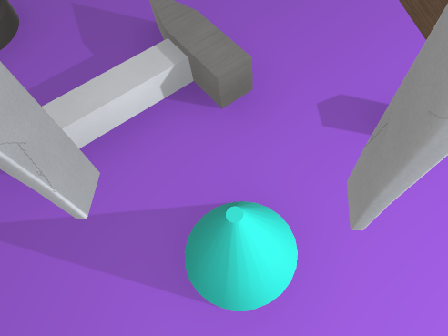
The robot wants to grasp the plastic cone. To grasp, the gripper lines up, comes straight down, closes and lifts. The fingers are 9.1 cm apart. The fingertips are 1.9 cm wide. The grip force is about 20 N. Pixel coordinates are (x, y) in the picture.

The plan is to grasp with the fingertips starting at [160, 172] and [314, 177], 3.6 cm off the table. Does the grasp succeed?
No.
